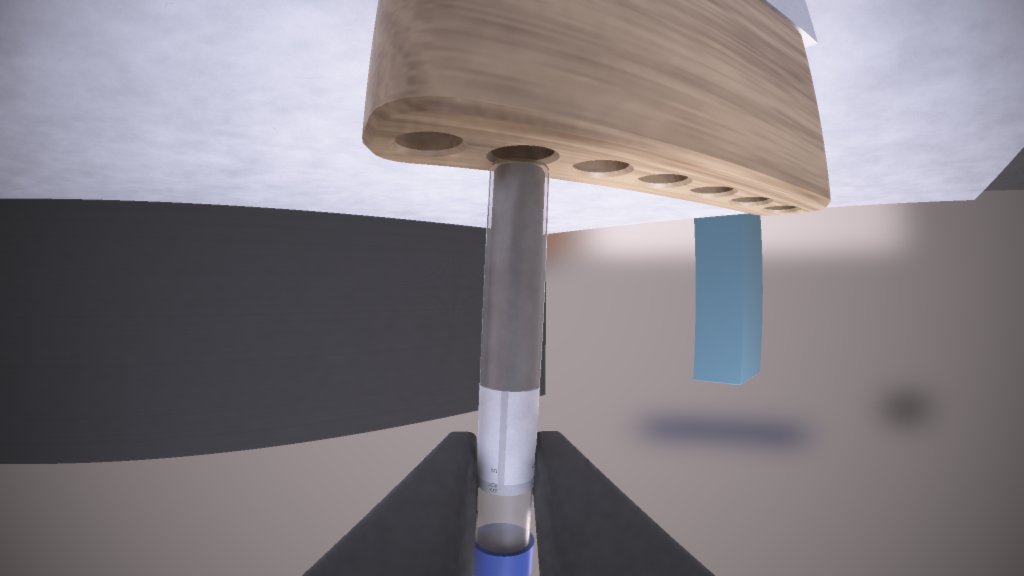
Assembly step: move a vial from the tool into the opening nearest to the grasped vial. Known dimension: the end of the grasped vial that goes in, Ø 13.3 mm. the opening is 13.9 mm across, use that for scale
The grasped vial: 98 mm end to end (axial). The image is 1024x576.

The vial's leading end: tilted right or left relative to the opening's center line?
right
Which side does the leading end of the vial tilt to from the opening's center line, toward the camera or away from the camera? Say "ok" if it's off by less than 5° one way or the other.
ok
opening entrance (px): (522, 156)
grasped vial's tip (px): (519, 165)
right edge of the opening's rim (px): (554, 156)
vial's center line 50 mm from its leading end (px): (509, 390)
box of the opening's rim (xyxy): [491, 146, 554, 165]
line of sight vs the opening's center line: 73°
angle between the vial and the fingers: 77°
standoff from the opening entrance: 1.5 mm
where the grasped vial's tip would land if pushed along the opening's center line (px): (519, 158)
